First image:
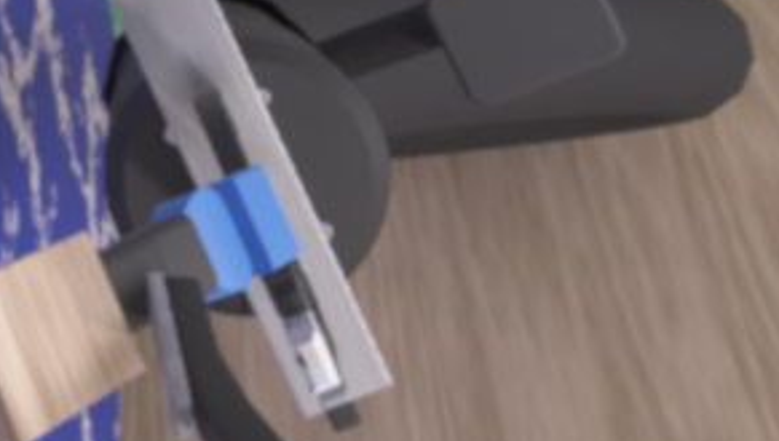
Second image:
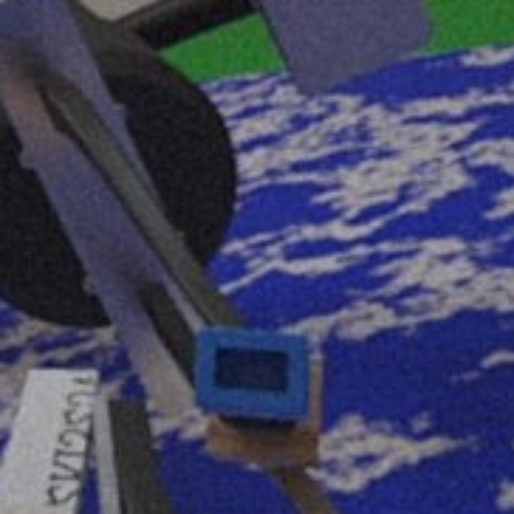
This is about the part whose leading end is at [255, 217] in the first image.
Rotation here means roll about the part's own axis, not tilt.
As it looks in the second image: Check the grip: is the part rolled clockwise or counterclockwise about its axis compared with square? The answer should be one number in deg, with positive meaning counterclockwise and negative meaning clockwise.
-28.5
